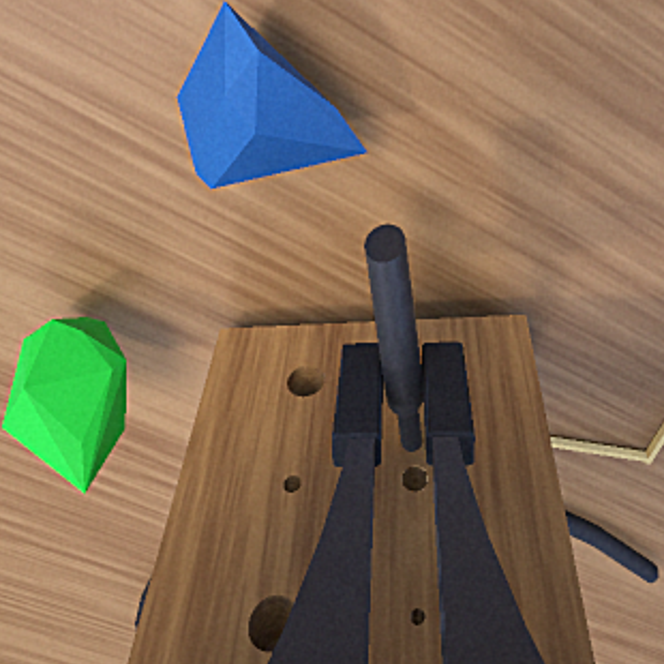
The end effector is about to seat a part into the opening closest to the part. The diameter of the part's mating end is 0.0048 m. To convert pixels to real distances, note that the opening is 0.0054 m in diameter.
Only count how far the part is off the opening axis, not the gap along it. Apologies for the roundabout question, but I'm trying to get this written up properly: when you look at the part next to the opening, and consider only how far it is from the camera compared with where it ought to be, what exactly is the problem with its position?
It's too far from the camera

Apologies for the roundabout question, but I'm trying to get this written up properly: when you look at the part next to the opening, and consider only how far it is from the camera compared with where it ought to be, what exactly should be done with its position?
Move it closer to the camera

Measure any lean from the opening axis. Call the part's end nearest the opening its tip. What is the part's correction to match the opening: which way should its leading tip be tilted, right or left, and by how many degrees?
Left, 3 degrees

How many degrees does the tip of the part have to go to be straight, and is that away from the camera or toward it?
7°, away from the camera

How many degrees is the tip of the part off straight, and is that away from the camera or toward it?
7°, toward the camera

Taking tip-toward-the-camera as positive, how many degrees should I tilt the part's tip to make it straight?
-7 degrees
